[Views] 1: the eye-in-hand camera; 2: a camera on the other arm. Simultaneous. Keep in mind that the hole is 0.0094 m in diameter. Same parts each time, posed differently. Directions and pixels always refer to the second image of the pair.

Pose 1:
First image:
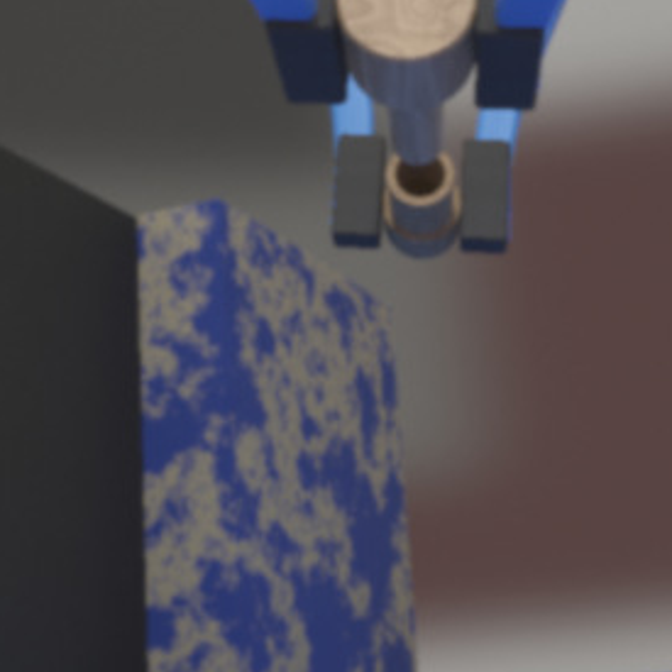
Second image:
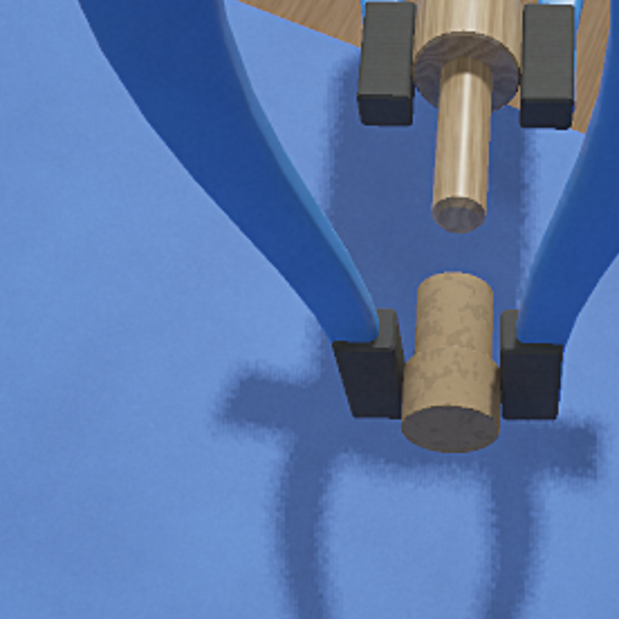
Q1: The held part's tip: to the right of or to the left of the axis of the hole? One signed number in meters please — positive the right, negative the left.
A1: +0.0001
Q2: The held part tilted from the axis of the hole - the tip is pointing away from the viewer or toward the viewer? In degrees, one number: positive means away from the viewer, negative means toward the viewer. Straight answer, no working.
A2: 0
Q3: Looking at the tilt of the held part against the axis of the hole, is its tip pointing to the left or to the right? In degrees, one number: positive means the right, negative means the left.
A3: -1
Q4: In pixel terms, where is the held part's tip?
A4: (458, 220)

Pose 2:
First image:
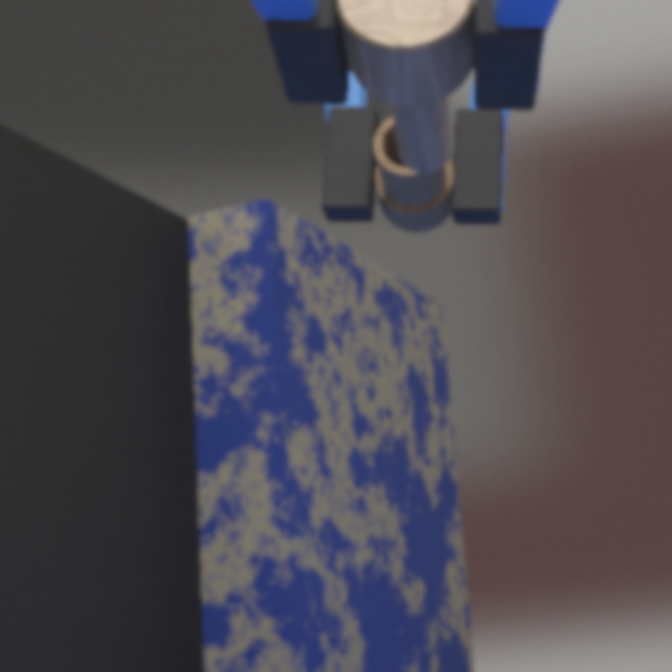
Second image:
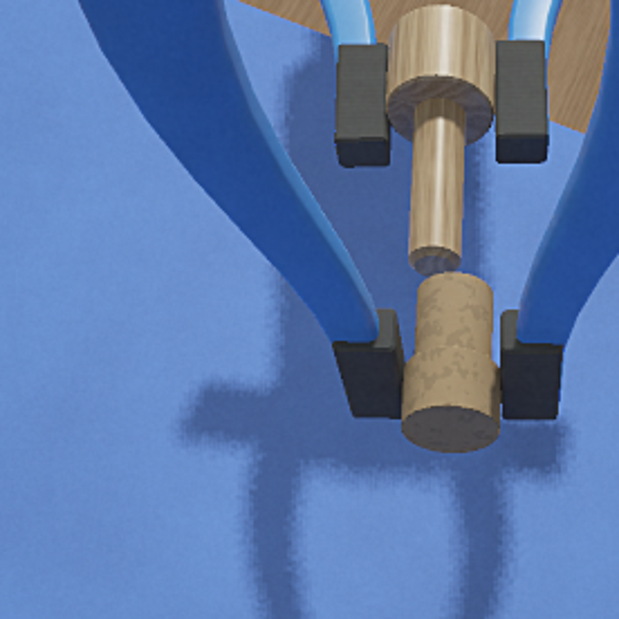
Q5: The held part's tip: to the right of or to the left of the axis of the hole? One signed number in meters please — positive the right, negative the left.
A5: -0.0037
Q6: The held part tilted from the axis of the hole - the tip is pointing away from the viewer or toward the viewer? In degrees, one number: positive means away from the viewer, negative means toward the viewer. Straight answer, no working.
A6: +4
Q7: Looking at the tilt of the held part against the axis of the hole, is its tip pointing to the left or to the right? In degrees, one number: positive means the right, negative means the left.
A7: 0
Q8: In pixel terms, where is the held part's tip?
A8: (434, 267)

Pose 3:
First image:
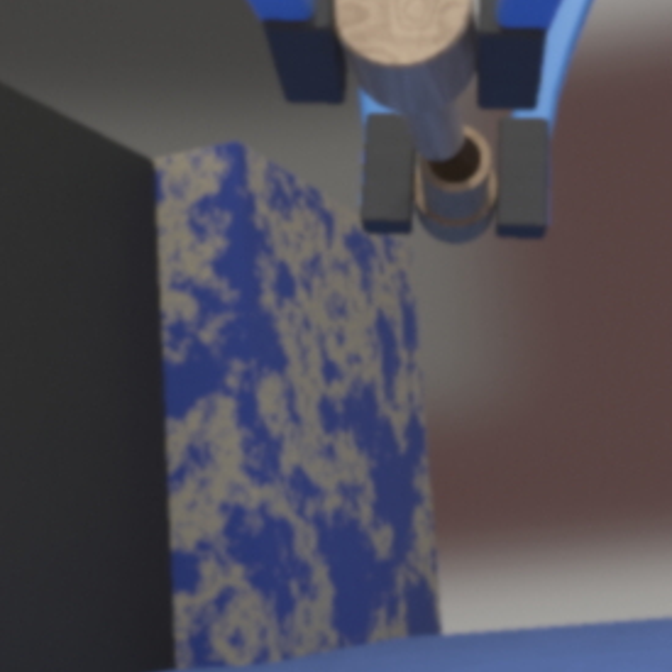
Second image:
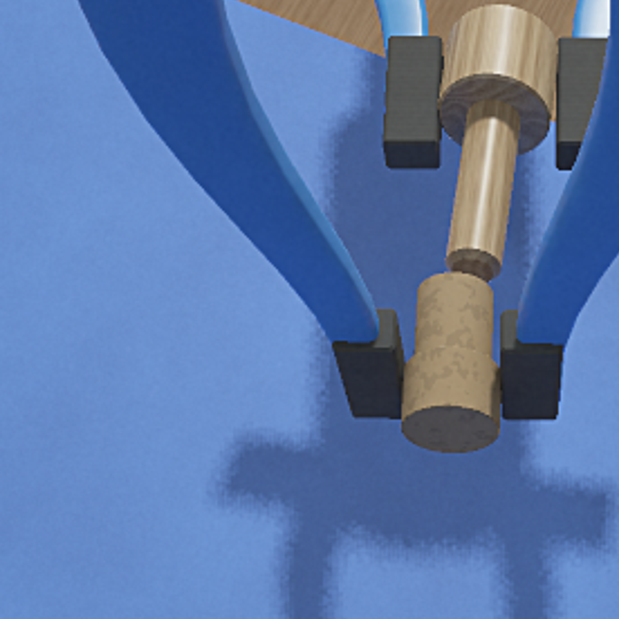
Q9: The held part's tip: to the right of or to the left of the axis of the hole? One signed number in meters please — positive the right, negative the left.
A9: +0.0026
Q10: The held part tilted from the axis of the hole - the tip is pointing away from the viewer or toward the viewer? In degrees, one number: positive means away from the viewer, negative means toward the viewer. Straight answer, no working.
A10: +1
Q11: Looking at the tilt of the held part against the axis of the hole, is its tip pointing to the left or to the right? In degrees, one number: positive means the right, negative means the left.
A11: -5
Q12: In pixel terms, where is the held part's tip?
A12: (472, 271)
